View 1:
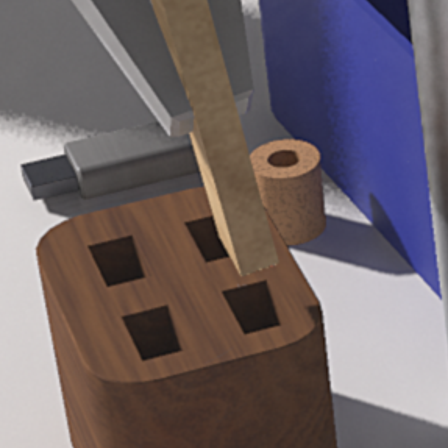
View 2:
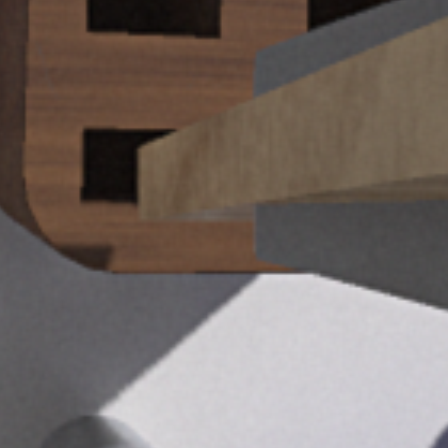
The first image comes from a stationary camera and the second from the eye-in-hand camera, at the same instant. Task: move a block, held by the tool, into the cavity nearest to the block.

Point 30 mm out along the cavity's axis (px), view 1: [240, 186]
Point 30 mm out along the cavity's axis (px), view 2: [220, 187]

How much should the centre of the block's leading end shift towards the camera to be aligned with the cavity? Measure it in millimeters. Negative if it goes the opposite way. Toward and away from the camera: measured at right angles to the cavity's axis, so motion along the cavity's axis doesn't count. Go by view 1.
+3.7

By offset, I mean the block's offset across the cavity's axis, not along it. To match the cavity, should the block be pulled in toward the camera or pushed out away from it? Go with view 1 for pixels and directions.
Pulled in
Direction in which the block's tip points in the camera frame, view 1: [0.10, 0.75, 0.65]
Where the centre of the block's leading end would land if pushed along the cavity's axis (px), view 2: [176, 178]
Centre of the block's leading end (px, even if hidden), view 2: [202, 185]

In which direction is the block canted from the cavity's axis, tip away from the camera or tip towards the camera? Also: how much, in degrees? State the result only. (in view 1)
4° away

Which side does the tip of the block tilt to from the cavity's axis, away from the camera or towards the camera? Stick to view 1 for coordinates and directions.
Away
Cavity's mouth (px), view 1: [255, 306]
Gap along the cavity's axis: 11.5 mm
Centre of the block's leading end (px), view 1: [249, 251]
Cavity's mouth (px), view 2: [149, 169]

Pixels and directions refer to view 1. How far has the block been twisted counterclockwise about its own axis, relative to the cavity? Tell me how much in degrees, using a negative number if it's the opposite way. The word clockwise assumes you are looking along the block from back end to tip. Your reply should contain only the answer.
0
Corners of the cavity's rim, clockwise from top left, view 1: [220, 291], [266, 279], [290, 322], [244, 335]
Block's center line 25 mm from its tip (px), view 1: [222, 156]
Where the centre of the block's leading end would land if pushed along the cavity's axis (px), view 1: [255, 296]

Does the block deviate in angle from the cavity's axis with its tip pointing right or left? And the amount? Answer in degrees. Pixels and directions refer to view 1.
7° right

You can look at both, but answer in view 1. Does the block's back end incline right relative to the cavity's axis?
No

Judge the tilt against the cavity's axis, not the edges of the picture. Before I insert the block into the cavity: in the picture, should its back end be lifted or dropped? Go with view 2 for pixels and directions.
Dropped

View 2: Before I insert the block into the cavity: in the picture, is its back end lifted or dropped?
Lifted

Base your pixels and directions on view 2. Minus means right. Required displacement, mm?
3.5 mm
